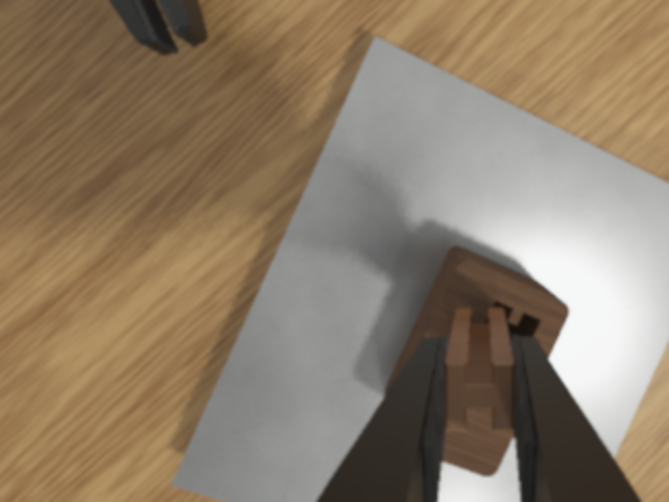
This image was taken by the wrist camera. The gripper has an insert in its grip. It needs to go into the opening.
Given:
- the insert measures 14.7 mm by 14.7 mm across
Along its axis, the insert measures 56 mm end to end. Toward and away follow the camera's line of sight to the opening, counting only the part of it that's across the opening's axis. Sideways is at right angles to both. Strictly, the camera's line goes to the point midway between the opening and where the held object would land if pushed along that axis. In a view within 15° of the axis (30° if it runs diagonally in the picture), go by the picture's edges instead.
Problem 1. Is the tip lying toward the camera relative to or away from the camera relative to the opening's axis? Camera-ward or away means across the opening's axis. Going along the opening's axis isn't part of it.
toward

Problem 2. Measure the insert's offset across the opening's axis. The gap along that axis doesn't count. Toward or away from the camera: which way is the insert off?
Toward the camera

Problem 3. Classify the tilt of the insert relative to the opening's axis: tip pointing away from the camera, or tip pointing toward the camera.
away

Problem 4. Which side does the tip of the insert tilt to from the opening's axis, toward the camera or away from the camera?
away

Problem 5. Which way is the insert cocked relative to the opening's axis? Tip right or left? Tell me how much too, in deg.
right, 6°

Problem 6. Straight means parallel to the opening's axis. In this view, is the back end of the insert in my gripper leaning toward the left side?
Yes

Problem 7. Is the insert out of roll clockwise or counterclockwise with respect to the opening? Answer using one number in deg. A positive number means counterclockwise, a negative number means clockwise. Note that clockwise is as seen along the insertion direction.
25

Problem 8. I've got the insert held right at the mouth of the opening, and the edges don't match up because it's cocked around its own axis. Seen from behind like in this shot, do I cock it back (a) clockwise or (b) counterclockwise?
a

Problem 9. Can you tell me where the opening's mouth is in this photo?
(507, 333)

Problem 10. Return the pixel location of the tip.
(479, 331)

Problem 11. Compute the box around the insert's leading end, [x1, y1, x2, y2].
[458, 309, 501, 352]

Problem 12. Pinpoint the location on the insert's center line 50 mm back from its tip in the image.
(479, 387)

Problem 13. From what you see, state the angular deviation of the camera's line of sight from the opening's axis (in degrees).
21°

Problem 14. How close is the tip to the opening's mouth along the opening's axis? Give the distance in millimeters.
2.5 mm

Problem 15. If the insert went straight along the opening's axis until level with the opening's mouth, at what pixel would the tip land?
(478, 328)

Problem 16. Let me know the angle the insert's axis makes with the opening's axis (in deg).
10°
